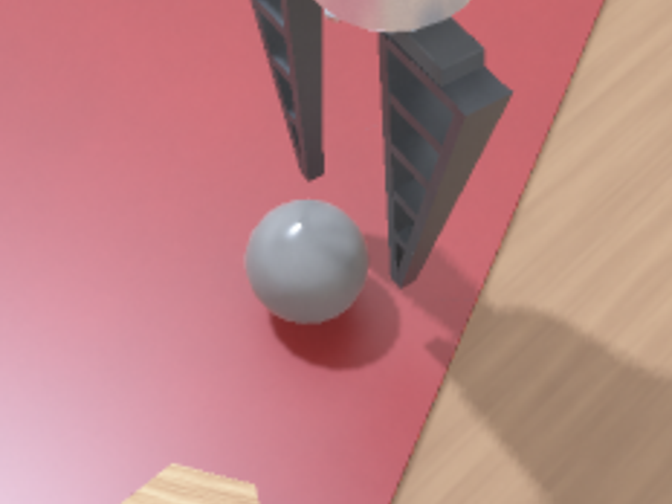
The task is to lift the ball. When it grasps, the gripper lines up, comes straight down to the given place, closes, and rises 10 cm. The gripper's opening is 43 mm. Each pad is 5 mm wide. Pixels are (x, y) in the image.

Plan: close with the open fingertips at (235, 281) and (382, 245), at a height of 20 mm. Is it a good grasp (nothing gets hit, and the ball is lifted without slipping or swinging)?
Yes.
